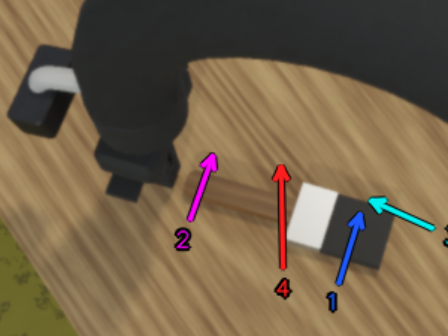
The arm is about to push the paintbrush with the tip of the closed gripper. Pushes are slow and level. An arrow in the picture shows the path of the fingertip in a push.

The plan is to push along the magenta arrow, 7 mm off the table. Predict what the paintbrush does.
It slides, and turns clockwise by about 25° (seen from above).
